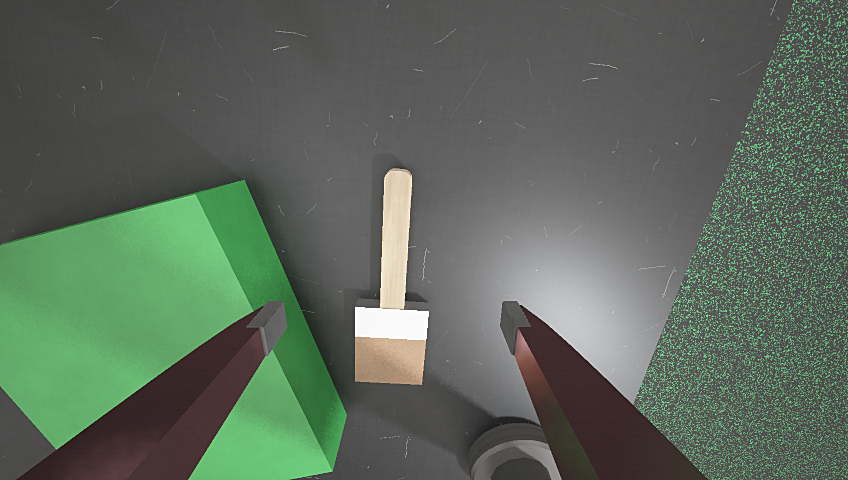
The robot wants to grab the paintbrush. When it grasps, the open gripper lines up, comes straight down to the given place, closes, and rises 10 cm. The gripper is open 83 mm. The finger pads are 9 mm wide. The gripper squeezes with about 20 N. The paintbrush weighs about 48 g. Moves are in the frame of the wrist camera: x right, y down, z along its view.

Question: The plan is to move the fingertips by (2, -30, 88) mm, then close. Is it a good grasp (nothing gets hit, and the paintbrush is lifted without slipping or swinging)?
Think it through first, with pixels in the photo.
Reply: Open fingertips: (346, 237) and (471, 237)
Their height above the table: 21 mm
Way in: clear.
Between the pads: nothing. They close 9 mm short of it.
Answer: No.

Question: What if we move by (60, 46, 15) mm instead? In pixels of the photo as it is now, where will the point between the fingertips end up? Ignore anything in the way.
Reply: (535, 412)

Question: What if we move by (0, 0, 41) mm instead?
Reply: (401, 295)

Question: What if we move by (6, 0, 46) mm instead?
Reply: (412, 293)

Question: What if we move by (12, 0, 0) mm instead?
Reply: (424, 313)
